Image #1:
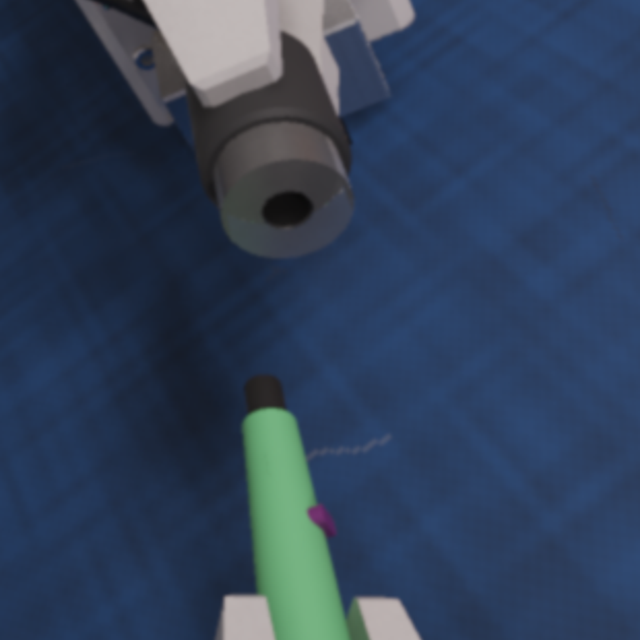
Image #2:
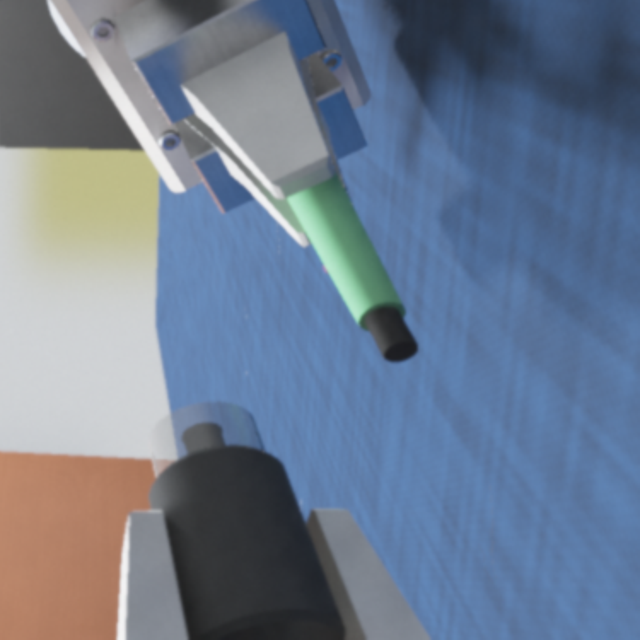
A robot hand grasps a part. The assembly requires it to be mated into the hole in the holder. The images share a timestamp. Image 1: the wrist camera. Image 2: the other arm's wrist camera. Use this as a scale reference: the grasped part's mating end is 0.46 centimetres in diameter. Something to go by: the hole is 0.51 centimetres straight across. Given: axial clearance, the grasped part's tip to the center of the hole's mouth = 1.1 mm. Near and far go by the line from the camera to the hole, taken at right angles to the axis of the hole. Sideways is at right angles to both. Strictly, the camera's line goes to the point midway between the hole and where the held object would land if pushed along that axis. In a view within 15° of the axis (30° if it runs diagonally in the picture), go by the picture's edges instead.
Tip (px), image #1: x=262, y=385
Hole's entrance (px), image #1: x=287, y=210
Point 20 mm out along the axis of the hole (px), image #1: x=332, y=370
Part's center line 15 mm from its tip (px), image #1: x=283, y=510
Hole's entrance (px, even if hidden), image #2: x=202, y=434
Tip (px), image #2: x=400, y=352
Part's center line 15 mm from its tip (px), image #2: x=350, y=258
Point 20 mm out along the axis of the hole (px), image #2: x=166, y=310
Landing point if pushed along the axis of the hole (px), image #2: x=405, y=359
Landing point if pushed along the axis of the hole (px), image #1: x=261, y=377
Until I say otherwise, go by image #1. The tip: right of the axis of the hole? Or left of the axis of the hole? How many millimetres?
7 mm left
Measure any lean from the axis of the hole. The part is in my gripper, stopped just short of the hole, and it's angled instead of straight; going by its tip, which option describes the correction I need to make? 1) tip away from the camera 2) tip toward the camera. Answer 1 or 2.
1
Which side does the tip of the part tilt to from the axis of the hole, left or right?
Right
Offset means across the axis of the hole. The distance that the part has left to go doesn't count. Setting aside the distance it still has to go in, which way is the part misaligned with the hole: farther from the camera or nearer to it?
Farther
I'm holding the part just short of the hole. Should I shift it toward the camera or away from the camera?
I should shift it toward the camera.
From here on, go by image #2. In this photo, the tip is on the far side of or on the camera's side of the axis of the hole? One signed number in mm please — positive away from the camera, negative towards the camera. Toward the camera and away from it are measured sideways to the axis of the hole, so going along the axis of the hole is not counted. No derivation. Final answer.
-2
